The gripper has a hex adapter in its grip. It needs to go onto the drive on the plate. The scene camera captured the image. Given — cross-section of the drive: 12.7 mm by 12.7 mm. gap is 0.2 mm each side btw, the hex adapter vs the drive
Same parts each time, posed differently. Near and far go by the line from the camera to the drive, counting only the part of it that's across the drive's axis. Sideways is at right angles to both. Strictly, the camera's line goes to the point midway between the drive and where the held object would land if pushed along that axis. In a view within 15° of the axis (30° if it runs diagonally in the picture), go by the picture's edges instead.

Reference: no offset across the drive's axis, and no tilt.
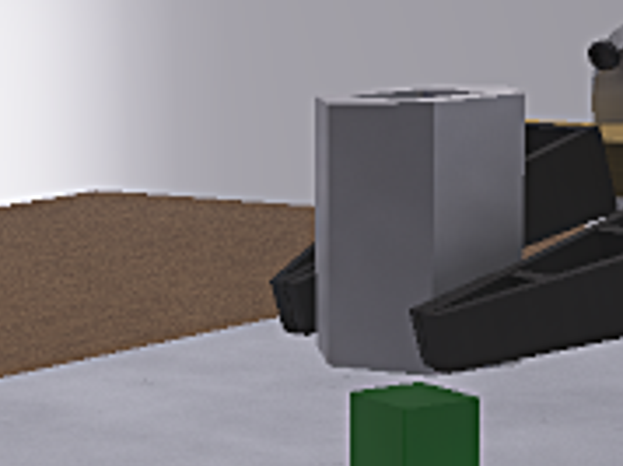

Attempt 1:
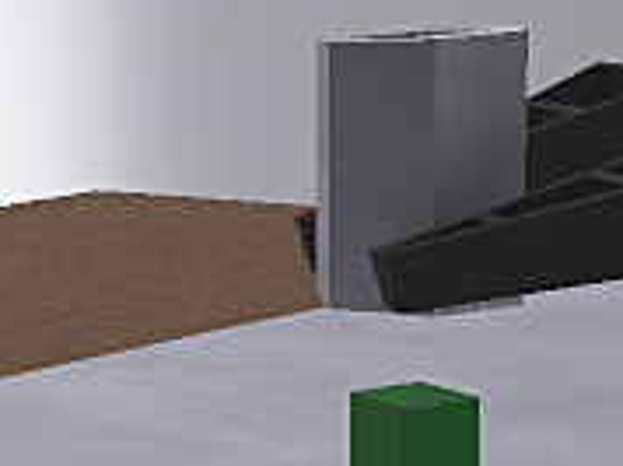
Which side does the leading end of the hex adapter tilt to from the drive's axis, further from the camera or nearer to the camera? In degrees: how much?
0°

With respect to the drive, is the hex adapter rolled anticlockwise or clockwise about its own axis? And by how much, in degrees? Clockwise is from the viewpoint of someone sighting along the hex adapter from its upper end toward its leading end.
0°

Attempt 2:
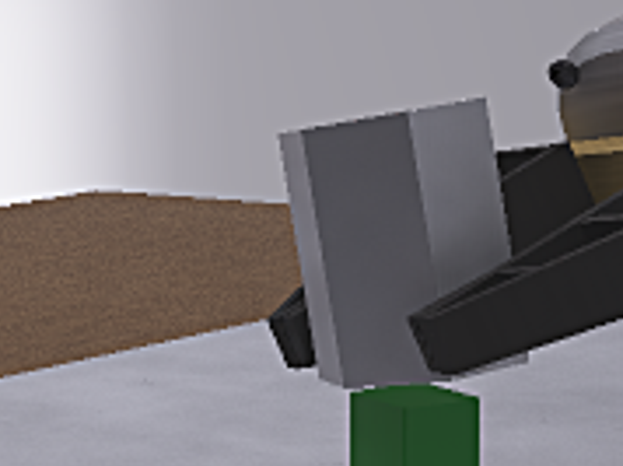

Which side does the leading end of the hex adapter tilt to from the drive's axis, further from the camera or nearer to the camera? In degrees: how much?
Nearer, 5°

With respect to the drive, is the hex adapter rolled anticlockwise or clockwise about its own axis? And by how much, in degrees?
Anticlockwise, 7°

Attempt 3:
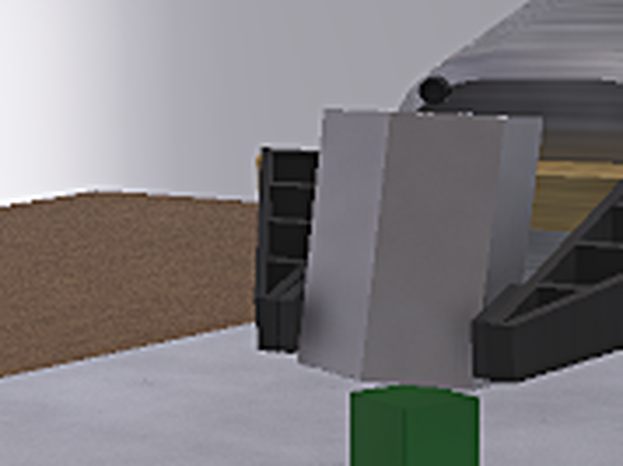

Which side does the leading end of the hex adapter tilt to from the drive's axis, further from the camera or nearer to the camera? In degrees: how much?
Nearer, 5°

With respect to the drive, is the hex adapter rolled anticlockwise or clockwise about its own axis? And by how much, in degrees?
Anticlockwise, 29°

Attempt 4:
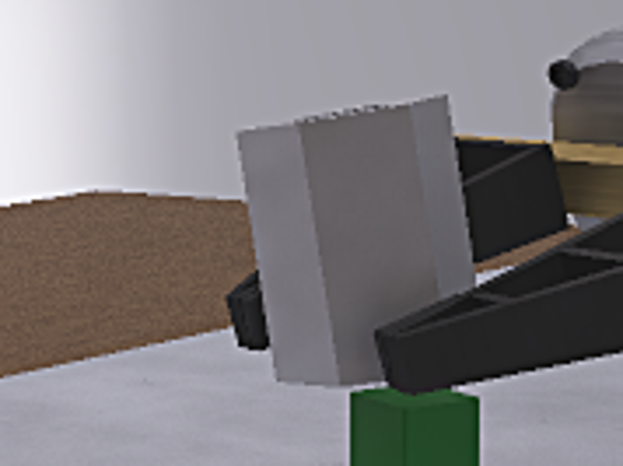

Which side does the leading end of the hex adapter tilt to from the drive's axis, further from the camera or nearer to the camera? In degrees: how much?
Nearer, 3°

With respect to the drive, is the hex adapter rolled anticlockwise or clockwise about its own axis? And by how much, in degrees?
Clockwise, 29°

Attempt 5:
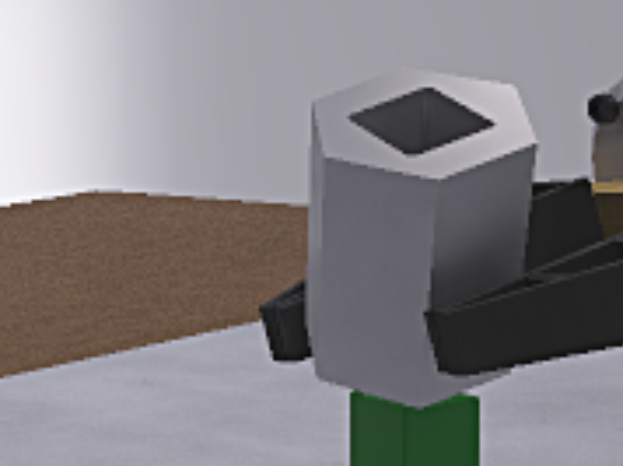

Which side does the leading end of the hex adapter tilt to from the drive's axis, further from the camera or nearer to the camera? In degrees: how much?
Further, 26°

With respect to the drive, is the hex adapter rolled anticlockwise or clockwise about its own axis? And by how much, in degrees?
0°

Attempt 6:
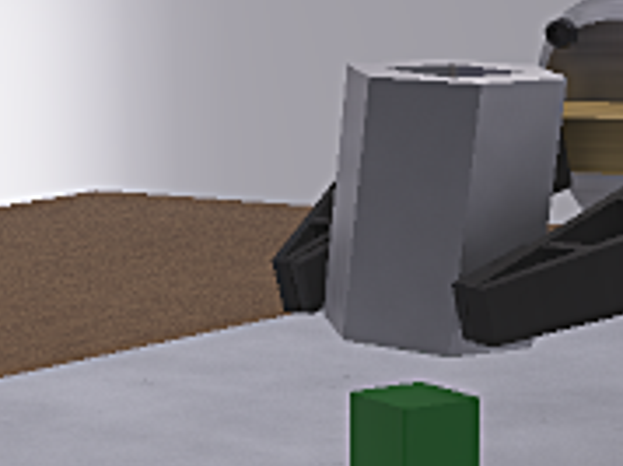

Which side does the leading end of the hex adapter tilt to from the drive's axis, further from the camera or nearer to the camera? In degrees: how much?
Further, 3°

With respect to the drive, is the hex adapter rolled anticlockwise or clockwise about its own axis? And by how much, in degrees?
Anticlockwise, 4°

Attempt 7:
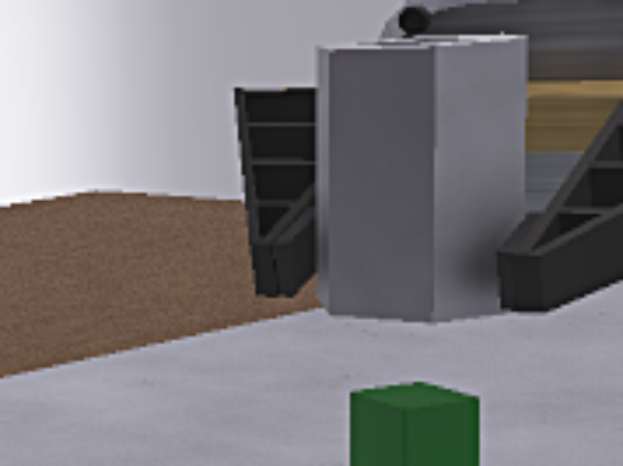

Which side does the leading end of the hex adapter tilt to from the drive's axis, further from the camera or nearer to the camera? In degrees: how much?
0°

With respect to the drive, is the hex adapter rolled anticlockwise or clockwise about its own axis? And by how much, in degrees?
0°
